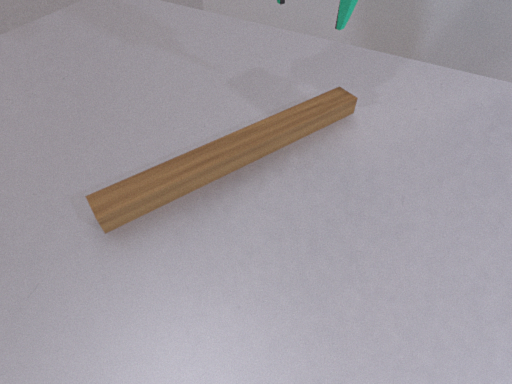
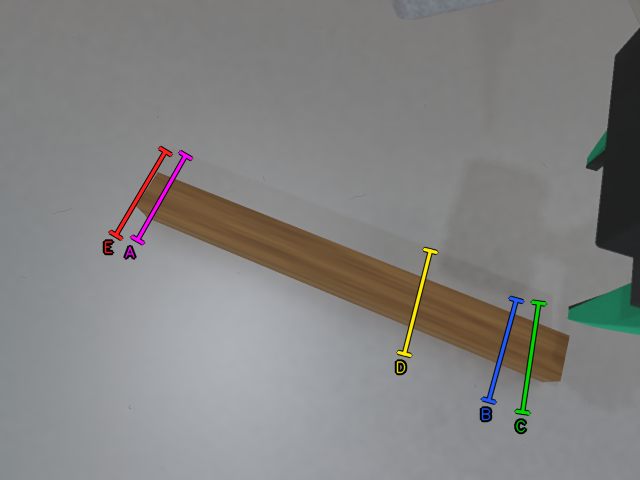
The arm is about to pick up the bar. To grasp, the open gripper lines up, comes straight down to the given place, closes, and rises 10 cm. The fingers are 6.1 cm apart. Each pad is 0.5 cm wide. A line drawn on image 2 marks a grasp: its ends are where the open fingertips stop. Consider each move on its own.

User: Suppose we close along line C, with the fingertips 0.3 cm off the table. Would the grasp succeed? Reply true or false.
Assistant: true

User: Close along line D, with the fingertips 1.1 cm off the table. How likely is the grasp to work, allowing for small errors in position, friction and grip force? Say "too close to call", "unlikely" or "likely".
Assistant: likely

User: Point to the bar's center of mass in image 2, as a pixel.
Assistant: (340, 271)

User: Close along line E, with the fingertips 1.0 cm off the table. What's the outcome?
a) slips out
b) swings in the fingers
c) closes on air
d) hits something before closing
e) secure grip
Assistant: c
